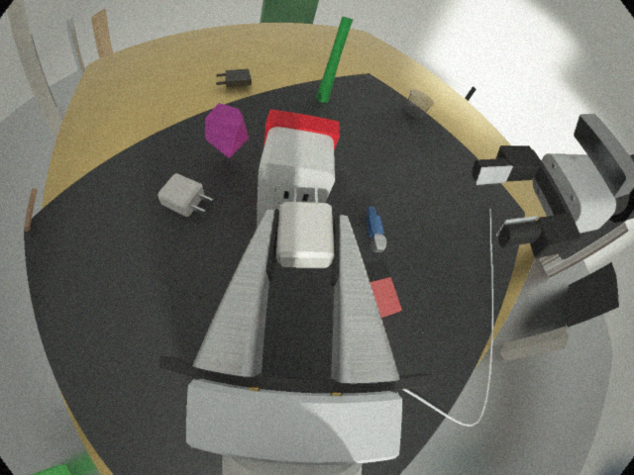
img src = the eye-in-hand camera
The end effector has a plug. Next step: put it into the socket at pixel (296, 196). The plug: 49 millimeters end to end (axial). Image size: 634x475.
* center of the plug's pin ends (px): (305, 189)
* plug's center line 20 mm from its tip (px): (305, 216)
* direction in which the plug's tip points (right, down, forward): [-0.01, -0.88, 0.47]

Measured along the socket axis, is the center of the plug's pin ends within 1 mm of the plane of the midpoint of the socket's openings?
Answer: yes
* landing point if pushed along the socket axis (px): (305, 188)

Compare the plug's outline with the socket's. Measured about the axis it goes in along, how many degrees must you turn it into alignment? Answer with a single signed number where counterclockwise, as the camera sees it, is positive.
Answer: -8 degrees

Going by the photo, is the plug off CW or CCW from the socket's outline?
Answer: It's off 8° CCW.

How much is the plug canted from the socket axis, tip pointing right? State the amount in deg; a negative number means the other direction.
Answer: -2

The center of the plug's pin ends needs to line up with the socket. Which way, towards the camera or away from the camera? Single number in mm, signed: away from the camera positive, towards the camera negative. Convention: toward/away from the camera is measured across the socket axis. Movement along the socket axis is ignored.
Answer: 8.8

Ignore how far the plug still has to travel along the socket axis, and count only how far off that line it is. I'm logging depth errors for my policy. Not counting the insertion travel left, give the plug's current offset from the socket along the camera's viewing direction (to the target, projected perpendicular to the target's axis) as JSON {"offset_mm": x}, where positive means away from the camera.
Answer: {"offset_mm": -8.8}

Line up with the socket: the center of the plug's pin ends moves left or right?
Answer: left

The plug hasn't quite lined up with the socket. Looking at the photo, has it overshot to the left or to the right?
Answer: It has overshot to the right.
